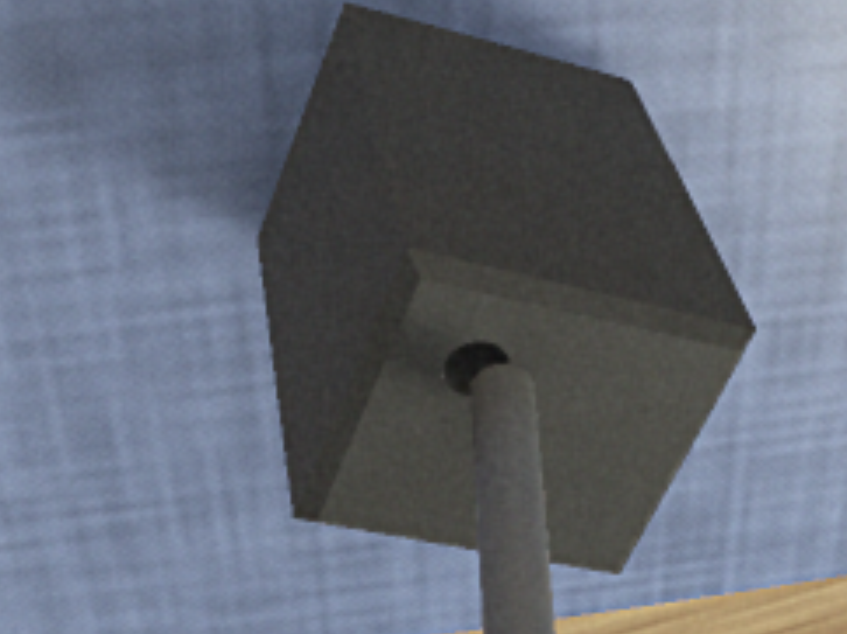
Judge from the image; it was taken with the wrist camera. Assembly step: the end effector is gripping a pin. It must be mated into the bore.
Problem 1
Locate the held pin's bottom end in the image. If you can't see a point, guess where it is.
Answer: (502, 388)

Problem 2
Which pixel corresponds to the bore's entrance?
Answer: (476, 369)

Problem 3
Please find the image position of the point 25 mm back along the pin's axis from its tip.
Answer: (516, 598)

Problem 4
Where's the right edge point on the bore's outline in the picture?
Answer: (509, 359)

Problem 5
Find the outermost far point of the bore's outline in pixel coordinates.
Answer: (483, 394)

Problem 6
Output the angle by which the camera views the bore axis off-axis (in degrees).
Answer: 39 degrees

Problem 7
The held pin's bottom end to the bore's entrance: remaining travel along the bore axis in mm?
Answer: 0.6 mm

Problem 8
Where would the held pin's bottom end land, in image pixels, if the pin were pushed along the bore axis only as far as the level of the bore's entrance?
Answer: (501, 384)

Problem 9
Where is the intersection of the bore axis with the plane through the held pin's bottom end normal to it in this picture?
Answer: (477, 372)

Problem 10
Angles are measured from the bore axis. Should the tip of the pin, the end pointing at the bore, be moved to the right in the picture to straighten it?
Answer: No

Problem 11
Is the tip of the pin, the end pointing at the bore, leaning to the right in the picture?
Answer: Yes

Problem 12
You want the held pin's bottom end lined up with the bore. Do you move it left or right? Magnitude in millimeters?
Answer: left, 1.7 mm

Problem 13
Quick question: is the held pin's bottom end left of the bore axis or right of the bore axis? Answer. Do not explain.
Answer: right

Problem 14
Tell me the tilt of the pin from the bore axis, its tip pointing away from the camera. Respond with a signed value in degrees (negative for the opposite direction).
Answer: -1

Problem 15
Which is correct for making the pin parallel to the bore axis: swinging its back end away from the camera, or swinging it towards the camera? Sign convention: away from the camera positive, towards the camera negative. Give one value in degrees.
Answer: -1

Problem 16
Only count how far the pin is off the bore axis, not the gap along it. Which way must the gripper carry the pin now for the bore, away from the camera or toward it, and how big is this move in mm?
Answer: Toward the camera, 2.5 mm.

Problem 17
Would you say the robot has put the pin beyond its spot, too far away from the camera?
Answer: Yes
